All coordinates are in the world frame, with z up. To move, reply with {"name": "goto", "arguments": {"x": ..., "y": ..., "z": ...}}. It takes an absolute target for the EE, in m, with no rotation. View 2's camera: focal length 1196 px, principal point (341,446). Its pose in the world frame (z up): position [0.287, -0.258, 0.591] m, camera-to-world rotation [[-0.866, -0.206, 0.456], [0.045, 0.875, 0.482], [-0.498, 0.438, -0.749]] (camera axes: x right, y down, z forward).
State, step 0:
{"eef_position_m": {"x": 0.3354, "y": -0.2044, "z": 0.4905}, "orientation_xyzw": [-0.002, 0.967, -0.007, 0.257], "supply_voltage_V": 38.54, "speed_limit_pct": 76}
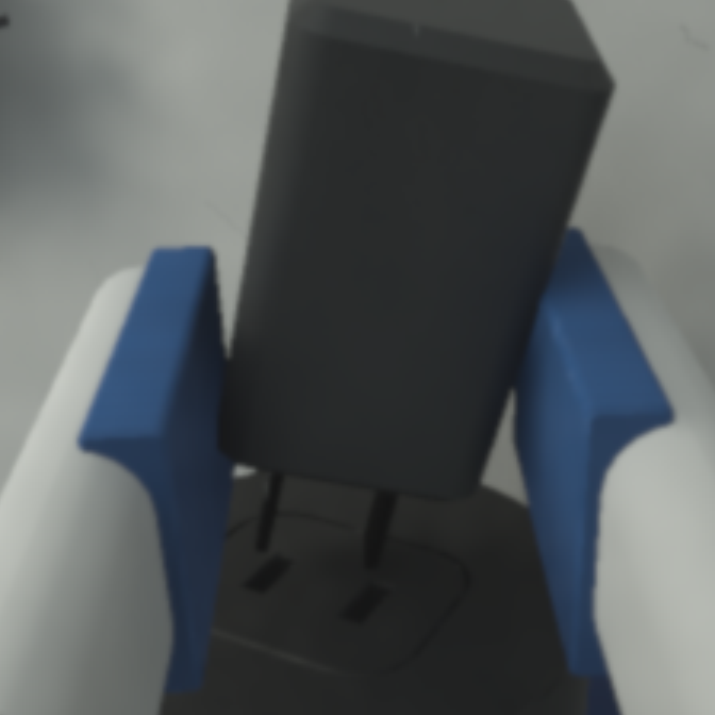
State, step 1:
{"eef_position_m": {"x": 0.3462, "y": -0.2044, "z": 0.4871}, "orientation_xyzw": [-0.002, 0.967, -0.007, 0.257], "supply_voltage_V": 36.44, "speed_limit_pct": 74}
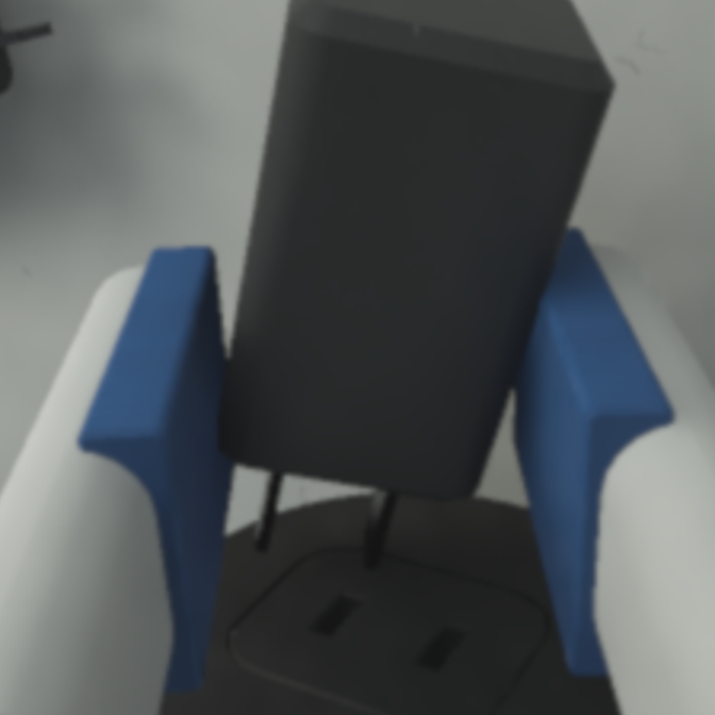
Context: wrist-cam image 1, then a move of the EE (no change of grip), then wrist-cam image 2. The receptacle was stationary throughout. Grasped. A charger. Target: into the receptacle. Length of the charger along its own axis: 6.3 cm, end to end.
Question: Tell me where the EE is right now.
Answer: {"x": 0.3462, "y": -0.2044, "z": 0.4871}
